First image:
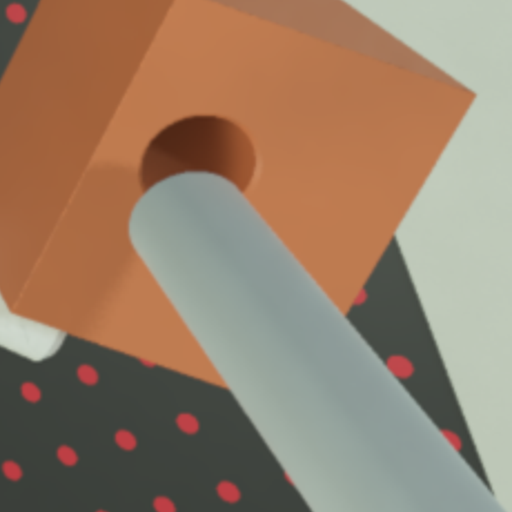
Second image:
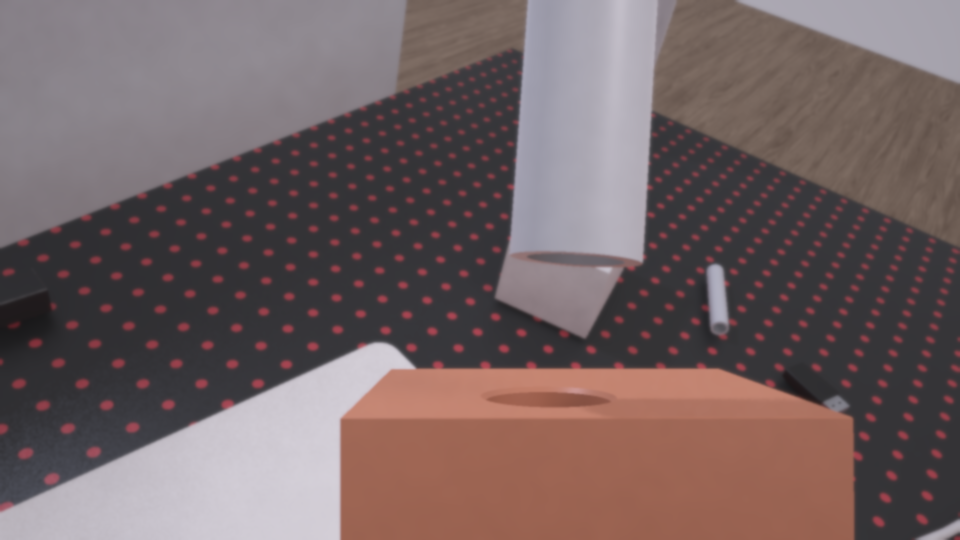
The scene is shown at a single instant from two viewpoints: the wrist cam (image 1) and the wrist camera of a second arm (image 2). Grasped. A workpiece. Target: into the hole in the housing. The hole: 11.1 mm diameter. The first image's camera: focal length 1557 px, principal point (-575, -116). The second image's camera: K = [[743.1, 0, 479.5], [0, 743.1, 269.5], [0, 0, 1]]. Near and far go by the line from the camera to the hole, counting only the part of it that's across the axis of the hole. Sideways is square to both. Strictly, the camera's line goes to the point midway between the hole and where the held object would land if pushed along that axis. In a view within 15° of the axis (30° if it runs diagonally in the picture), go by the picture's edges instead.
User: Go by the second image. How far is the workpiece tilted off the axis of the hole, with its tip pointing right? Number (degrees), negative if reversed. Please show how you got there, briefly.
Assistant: Tip at (575, 259)
20 mm back along its center line: (590, 21)
If it were straight, that would be at (574, 14)
The difference has a component of 16.6 px right
At about 12.25 px/mm, that's 16.6 / 12.25 = 1.4 mm
Its rear end leans asin(1.4 / 20) = 4° that way, so its tip points left
=> -4
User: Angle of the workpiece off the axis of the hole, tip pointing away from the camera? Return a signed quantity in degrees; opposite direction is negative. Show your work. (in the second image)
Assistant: If it were straight, the workpiece would be seen about 92° from end-on
It's seen about 96° from end-on
Its rear end leans 96 - 92 = 4° away from the camera, so its tip points toward the camera
=> -4
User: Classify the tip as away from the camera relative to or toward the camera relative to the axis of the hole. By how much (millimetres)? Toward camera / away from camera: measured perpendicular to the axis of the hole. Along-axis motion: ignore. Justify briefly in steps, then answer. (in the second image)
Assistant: The second image: tip at (575, 259), hole at (548, 396)
The first image: tip at (187, 221), hole at (200, 167)
Let g be the gap along the axis, d the offset away from the second image's camera, and s the offset to the right in the second image
s ≈ 2.3 mm
In the second image it looks 10.9 mm out along the axis: 0.99 g + 0.15 d = 10.9
In the first image it looks 3.1 mm out along the axis: 0.55 g + 0.78 d + 0.3 s = 3.1
Solving: g = 11.8 mm, d = -5.2 mm
=> toward, 5.2 mm
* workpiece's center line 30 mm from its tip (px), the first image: (357, 447)
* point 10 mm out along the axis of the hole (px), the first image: (243, 215)
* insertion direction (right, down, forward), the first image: [0.07, -0.28, 0.96]
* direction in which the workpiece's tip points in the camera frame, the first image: [0.03, -0.37, 0.93]
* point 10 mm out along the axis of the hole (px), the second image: (547, 282)
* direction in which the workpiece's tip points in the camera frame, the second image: [-0.08, 0.99, -0.09]
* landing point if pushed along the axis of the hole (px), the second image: (575, 406)
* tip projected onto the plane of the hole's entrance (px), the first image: (140, 164)
